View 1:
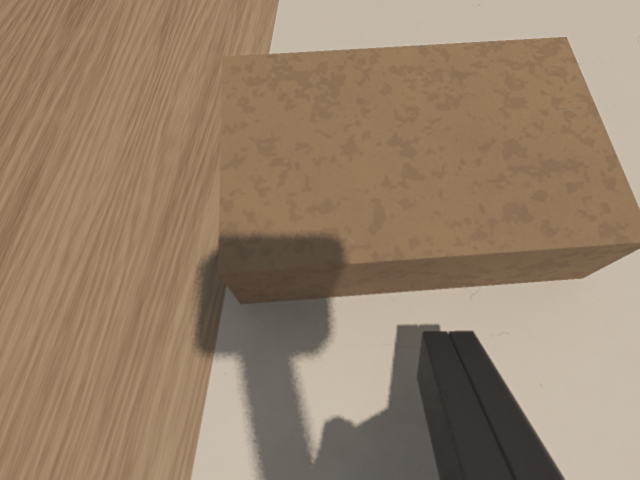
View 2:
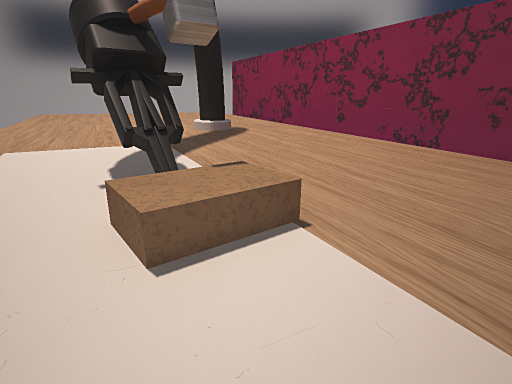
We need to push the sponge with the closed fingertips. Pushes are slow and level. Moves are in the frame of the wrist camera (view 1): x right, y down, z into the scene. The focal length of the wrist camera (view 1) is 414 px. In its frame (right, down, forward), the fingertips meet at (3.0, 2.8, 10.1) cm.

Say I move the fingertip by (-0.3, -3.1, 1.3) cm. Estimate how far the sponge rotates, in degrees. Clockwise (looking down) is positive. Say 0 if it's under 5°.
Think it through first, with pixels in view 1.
The push goes from (444, 355) to (419, 228).
In view 1, it goes mostly up.
The center of mass is at (405, 169).
The push's line passes through the center of mass.
Pushing up, through the center of mass, slides it with almost no turn.
Answer: 0
